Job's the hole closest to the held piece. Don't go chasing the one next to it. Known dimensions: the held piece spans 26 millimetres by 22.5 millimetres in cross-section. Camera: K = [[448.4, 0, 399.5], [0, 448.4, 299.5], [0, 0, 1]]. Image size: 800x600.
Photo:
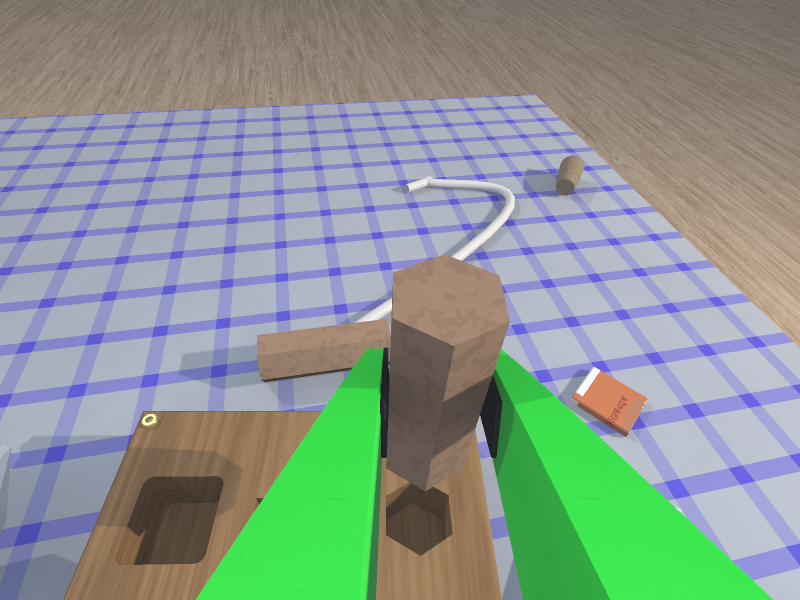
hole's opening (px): (418, 514)
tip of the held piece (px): (423, 448)
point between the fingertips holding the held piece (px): (432, 372)
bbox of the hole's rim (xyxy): [386, 479, 452, 553]
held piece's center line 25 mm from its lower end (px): (430, 404)
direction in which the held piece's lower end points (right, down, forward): [-0.04, 0.70, 0.71]
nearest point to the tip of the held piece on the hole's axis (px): (427, 468)
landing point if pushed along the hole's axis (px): (415, 496)
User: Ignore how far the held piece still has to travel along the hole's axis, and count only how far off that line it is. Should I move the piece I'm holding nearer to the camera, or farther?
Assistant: I should move it nearer.
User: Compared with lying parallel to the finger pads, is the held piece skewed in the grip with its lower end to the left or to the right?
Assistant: left
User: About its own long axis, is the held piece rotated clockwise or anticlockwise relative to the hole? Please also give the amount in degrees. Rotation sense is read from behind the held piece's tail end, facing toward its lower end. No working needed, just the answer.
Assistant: 1° clockwise
